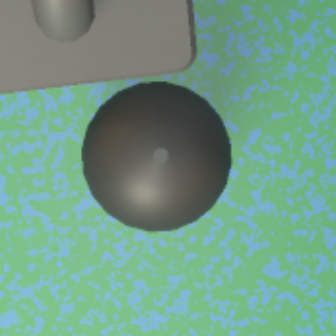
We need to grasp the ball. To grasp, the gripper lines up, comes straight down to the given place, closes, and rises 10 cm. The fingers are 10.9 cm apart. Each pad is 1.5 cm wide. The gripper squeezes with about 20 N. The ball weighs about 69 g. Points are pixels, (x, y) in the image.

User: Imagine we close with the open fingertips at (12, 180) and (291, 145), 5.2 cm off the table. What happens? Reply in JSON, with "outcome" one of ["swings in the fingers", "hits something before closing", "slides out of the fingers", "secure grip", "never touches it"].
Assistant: {"outcome": "slides out of the fingers"}
